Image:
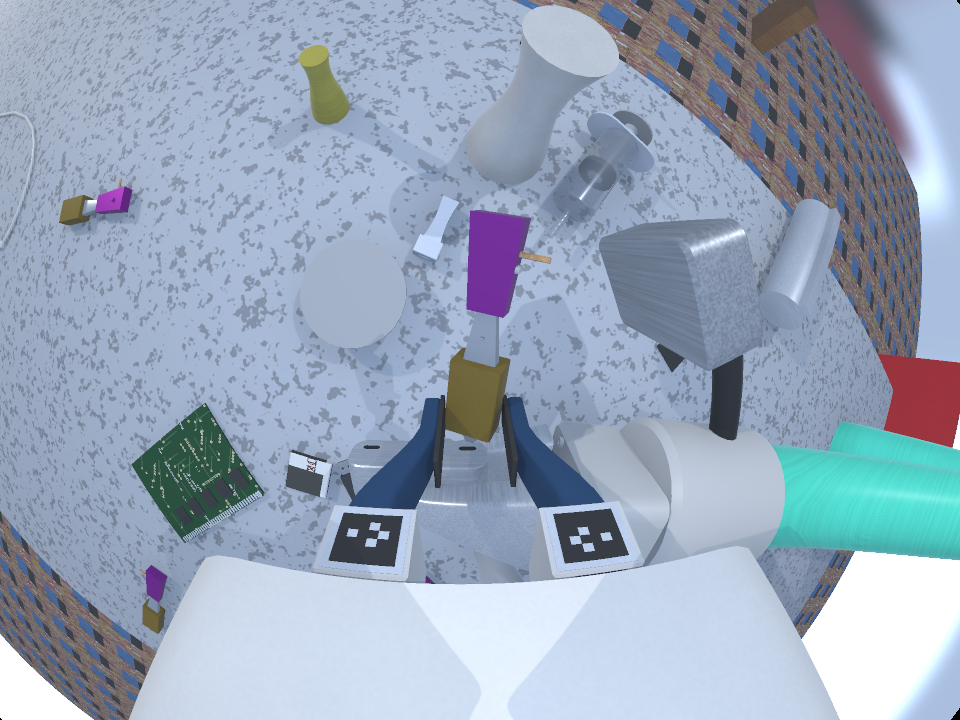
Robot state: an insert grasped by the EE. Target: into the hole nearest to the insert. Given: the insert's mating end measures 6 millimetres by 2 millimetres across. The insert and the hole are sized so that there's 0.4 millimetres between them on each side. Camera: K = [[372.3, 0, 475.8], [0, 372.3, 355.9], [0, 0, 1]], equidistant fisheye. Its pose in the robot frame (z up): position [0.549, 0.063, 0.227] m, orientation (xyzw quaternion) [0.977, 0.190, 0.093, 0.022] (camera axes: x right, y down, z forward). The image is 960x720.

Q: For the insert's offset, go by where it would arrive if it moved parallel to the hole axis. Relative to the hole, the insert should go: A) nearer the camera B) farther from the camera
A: B
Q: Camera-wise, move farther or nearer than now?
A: Farther
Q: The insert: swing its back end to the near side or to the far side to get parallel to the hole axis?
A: far side
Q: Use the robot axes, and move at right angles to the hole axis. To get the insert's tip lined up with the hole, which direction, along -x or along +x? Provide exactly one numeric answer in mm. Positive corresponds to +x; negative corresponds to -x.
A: 0
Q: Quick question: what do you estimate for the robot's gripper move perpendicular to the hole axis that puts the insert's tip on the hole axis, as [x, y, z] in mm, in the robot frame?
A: [-0.3, 2.2, -9.3]
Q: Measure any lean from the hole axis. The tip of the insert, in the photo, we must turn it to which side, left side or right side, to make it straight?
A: right
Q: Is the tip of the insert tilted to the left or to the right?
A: The tip is tilted to the left.
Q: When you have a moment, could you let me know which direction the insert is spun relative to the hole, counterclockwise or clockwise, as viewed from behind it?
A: Clockwise
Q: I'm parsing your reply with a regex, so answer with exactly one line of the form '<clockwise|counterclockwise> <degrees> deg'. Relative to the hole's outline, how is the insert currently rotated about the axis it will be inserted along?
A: clockwise 20.4 deg
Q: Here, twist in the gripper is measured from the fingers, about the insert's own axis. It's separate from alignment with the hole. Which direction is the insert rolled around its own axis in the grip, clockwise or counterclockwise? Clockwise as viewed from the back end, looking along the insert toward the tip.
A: clockwise
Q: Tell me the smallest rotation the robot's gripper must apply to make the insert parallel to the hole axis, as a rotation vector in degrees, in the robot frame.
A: [-8, -5, 5]
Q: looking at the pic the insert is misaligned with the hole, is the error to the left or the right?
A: to the right
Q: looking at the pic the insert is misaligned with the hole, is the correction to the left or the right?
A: to the left
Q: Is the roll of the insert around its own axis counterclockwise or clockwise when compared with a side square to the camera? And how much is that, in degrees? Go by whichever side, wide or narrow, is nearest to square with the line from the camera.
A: clockwise, 15.4 degrees
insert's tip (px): (469, 441)
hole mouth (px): (467, 448)
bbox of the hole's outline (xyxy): [458, 446, 476, 450]
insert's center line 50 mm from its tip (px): (489, 302)
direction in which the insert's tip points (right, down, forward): [-0.12, 0.89, 0.43]
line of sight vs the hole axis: 57.9 degrees
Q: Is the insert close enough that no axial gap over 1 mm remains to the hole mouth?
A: no
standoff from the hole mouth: 9 mm
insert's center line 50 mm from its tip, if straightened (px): (468, 296)
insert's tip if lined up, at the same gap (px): (467, 428)
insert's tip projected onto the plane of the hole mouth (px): (469, 462)
